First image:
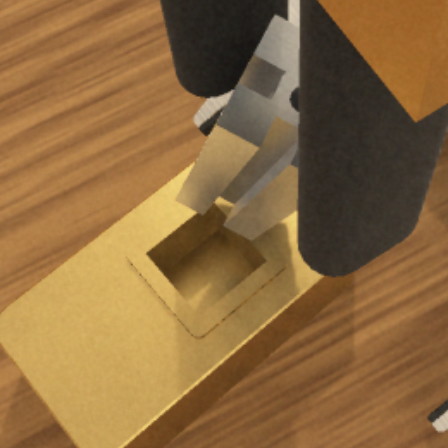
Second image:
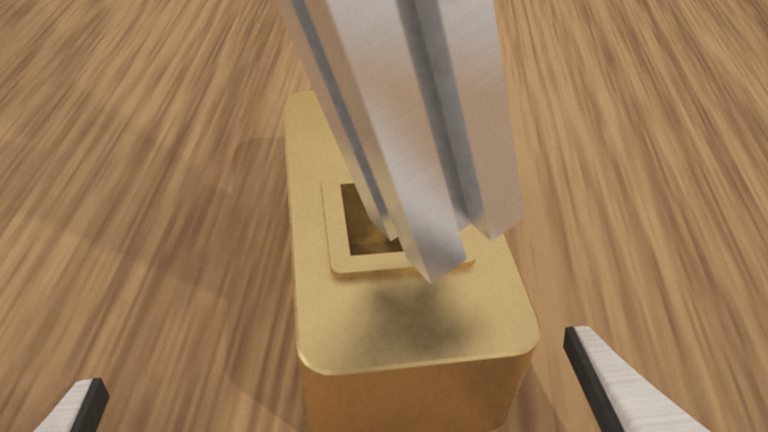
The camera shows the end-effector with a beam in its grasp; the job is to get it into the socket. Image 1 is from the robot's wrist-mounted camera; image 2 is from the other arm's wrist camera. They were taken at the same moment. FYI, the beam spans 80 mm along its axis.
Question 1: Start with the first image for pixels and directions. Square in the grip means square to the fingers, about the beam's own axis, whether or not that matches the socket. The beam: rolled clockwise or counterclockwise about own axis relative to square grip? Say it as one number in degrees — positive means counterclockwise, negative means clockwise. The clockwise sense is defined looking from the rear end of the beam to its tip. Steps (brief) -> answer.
Across its tip, its midline runs from [194, 162] to [270, 202]
Square in the fingers, that would run from [210, 146] to [254, 219]
So it's rolled about 32° counterclockwise
Answer: 32
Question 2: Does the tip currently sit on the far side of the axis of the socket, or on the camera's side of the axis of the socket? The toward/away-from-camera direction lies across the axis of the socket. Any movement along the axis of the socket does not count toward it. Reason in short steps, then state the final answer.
The first image: tip at [232, 182], socket at [206, 257]
The second image: tip at [444, 218], socket at [394, 214]
Let g be the gap along the axis, d the offset away from the first image's camera, and s the offset to the right in the first image
s ≈ 9.9 mm
In the first image it looks 14.8 mm out along the axis: 0.33 g + 0.94 d - 0.06 s = 14.8
In the second image it looks 0.0 mm out along the axis: 0.7 g - 0.19 d - 0.68 s = 0.0
Solving: g = 12.8 mm, d = 11.9 mm
Answer: far side
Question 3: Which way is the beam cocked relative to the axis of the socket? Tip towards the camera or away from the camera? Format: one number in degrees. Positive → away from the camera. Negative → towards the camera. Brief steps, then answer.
Tip at [232, 182]
50 mm back along its center line: [269, 139]
If it were straight, that would be at [215, 77]
The difference has a component of 66.2 px towards the camera
At about 4.81 px/mm, that's 66.2 / 4.81 = 13.8 mm
Its rear end leans asin(13.8 / 50) = 16° that way, so its tip points away from the camera
Answer: 16
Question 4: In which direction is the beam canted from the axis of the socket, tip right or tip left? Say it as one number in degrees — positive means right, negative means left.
-8
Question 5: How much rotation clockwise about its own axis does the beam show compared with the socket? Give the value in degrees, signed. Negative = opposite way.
-24
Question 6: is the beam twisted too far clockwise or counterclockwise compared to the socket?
counterclockwise
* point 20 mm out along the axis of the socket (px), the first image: [197, 227]
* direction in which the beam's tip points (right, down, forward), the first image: [-0.20, 0.19, 0.96]
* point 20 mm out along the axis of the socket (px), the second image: [400, 138]
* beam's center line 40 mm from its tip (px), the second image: [385, 21]
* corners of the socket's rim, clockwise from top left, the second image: [339, 184], [433, 177], [454, 247], [350, 256]
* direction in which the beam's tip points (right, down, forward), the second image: [0.26, 0.64, 0.72]
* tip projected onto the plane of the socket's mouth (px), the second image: [436, 264]
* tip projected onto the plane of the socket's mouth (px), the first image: [236, 203]
